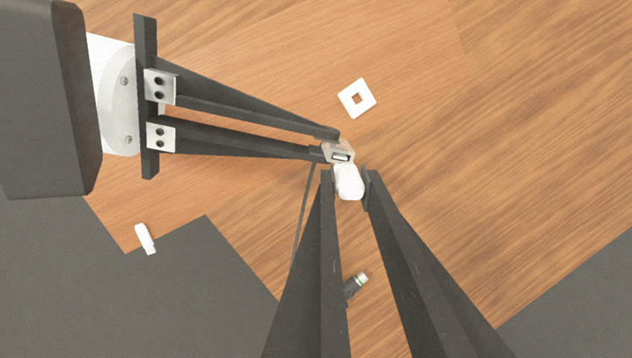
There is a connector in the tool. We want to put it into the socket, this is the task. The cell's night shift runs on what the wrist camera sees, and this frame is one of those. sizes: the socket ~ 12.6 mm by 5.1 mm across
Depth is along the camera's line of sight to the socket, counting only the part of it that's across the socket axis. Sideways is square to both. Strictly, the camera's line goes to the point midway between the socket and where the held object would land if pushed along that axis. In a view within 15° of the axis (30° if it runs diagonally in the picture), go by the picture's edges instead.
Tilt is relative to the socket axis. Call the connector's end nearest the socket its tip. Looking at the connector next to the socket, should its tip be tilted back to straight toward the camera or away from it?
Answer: Its tip should be tilted back toward the camera.
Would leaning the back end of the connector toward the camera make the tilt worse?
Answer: Yes
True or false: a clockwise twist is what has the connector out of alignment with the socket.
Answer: False
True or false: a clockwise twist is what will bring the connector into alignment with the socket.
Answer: True
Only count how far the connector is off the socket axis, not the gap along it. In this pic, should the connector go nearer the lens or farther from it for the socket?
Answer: Nearer
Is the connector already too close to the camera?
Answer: No
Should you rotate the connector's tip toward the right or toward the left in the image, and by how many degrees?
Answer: Toward the left, 3°
